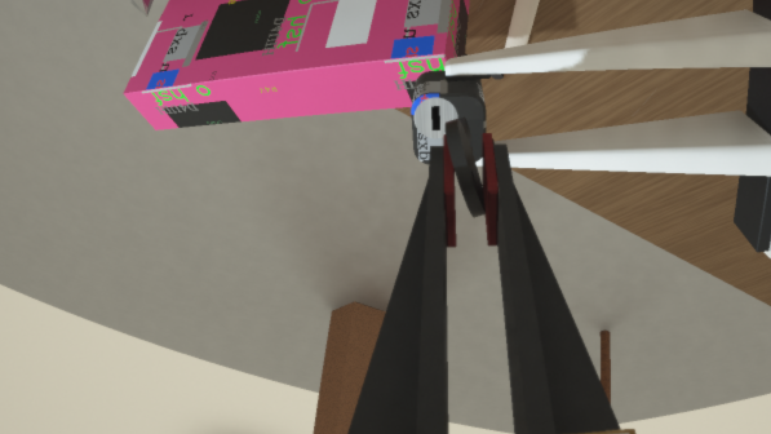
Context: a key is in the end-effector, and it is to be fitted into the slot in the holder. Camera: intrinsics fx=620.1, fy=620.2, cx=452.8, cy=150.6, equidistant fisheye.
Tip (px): (463, 123)
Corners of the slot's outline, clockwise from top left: (431, 106), (439, 105), (440, 130), (432, 130)
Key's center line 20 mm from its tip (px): (465, 146)
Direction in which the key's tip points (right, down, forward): [0.00, -0.35, 0.94]
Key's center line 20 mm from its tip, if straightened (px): (465, 150)
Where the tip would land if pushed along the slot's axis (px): (463, 115)

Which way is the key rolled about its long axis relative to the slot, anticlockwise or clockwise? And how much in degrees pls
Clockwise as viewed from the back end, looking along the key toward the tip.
Anticlockwise, 16°

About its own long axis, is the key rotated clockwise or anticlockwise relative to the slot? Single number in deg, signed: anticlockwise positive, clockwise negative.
16

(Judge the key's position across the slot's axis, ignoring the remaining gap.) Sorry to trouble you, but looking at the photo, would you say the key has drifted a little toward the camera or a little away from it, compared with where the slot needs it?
toward

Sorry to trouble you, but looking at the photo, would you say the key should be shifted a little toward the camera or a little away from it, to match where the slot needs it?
away

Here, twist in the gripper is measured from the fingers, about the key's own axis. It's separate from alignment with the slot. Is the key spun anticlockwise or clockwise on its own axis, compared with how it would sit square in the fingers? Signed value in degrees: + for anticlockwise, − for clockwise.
16

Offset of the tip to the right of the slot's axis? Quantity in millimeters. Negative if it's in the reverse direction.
8.3

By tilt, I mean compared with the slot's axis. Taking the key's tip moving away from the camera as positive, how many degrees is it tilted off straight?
3°

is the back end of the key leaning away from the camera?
no
